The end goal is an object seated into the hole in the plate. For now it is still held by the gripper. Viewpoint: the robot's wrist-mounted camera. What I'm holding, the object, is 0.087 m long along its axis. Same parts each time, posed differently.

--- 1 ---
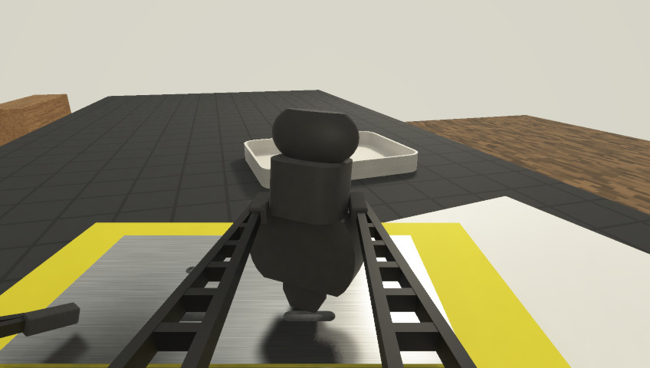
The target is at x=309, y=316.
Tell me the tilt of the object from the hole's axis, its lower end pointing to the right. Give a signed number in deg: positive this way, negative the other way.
-4

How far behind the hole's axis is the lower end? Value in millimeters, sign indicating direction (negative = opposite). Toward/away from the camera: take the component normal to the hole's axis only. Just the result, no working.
5.0

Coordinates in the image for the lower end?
x=303, y=307

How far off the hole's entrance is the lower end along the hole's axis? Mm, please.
0.5 mm

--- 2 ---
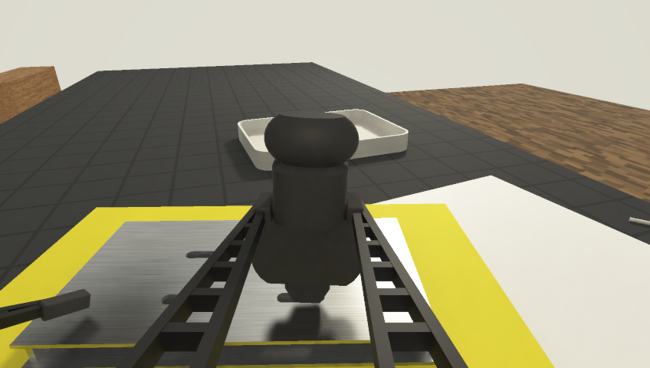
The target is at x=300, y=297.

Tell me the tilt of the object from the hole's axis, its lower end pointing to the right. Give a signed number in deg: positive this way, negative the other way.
-3

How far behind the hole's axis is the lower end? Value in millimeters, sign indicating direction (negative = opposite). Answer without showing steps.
-4.6

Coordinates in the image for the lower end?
x=307, y=300

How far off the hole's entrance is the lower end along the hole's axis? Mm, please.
1.8 mm

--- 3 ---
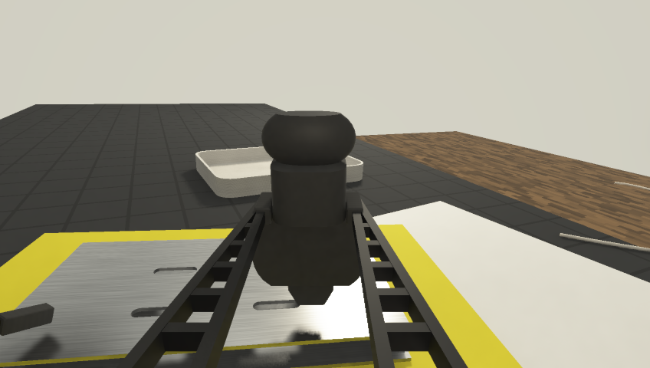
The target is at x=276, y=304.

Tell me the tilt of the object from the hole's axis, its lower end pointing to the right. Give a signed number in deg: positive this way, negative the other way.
2

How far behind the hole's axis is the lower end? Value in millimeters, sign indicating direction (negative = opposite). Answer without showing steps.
-8.9

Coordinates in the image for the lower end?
x=311, y=303

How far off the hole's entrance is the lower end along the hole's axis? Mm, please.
7.1 mm

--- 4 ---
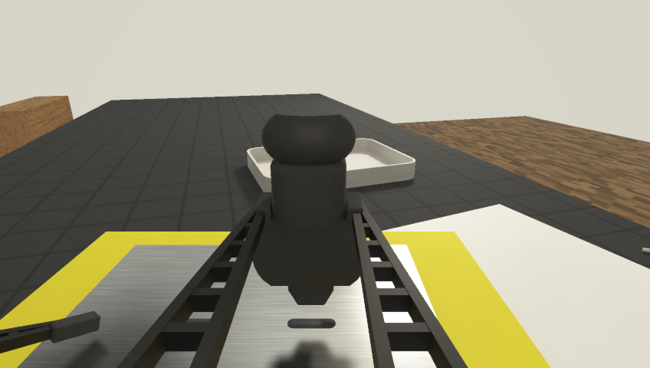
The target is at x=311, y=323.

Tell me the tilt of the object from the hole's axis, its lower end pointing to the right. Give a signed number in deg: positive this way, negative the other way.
0

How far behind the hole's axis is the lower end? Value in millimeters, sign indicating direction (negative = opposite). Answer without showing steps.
0.0

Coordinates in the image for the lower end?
x=311, y=303

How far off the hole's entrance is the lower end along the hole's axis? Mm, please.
11.5 mm

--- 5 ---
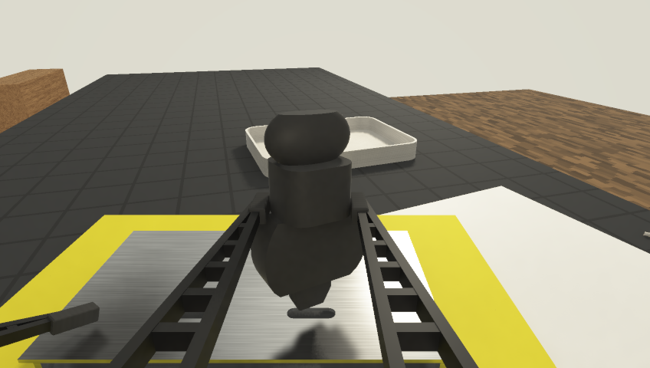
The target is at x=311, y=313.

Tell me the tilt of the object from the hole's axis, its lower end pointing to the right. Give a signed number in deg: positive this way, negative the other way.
0

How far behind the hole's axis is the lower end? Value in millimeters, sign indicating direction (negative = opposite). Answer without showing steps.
-2.6

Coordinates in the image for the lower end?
x=310, y=304

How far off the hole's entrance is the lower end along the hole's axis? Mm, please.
7.3 mm

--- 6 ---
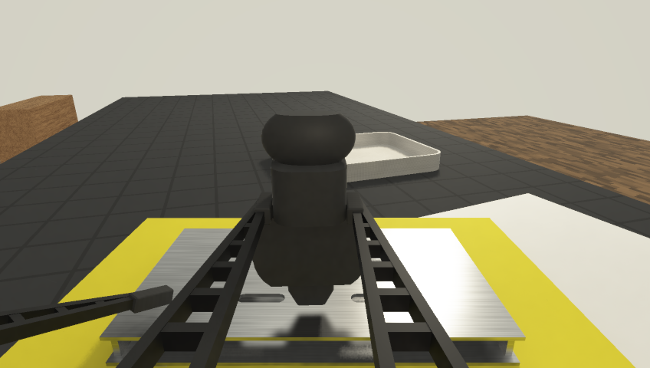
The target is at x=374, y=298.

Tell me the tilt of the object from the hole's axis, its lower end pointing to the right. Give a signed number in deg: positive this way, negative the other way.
0

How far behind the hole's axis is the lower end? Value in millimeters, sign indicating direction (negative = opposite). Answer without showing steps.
-10.2

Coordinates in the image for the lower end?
x=311, y=303

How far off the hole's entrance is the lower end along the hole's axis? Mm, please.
3.5 mm

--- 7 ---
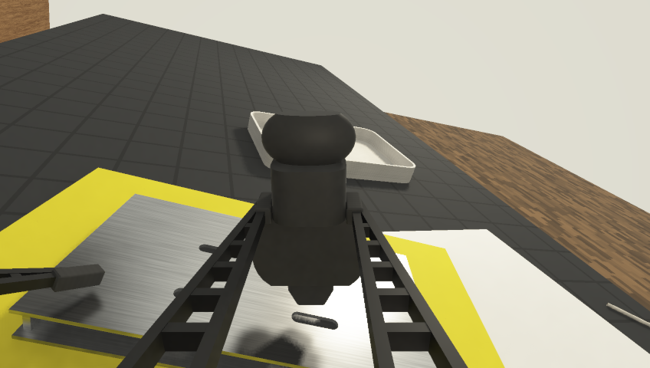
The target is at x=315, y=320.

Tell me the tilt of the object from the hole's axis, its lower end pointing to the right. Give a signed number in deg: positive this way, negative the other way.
15

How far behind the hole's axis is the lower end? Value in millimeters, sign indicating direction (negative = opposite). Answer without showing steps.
-0.9

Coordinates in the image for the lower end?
x=311, y=303

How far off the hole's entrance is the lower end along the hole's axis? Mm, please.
9.9 mm

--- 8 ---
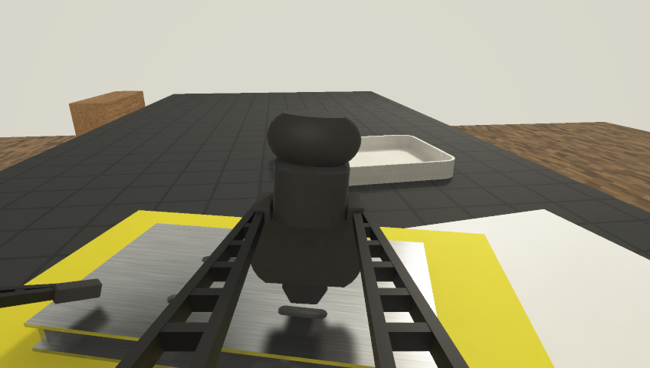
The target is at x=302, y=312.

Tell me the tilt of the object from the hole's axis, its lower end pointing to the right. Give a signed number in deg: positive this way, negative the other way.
-4

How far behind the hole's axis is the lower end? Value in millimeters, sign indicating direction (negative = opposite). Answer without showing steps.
4.0

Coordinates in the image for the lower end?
x=303, y=301

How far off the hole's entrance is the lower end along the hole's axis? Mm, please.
2.6 mm
